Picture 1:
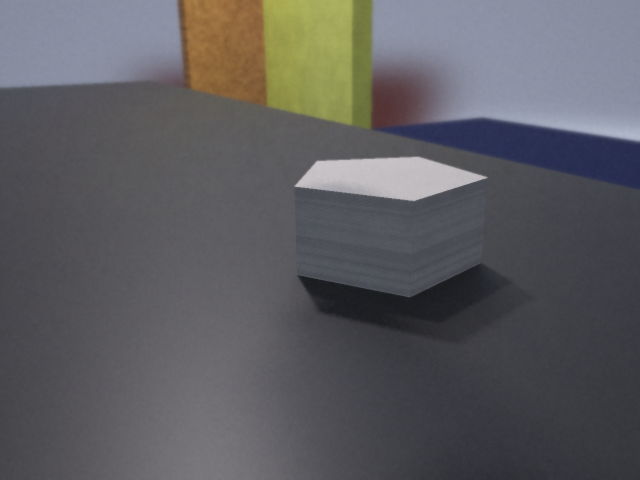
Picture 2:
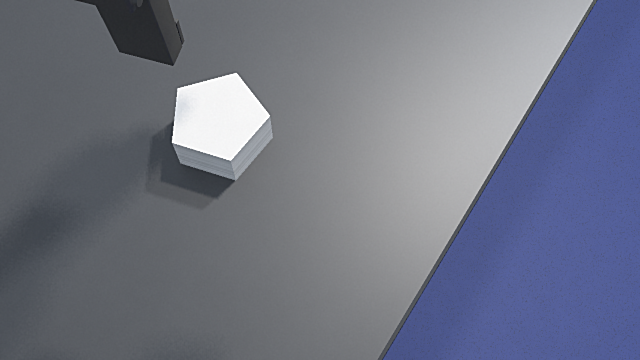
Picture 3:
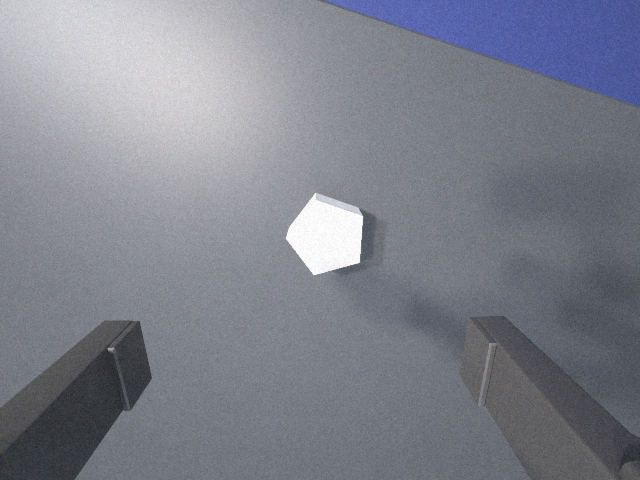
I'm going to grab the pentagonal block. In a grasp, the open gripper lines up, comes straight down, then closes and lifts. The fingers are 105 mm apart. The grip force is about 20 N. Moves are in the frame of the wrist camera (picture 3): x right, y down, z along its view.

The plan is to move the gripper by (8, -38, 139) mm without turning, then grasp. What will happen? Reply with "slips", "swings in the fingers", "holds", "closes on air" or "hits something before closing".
holds
